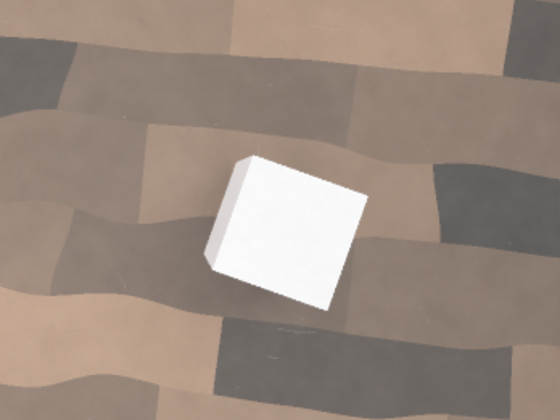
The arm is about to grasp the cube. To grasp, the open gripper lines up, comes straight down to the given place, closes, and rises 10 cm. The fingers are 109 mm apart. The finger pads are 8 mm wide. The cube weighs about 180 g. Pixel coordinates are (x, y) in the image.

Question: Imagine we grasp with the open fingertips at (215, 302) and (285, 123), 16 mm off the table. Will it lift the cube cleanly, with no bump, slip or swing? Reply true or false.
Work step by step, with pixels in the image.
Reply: Way in: clear.
The fingers overlap it by 42 mm from their tips.
Width at the pads: 57 mm
Once gripped, the pads press on it head-on.
Weight: about 180 g
Center of mass: (276, 228), 14 mm horizontally from the middle of where it's gripped
The pads can hold that.
Answer: true
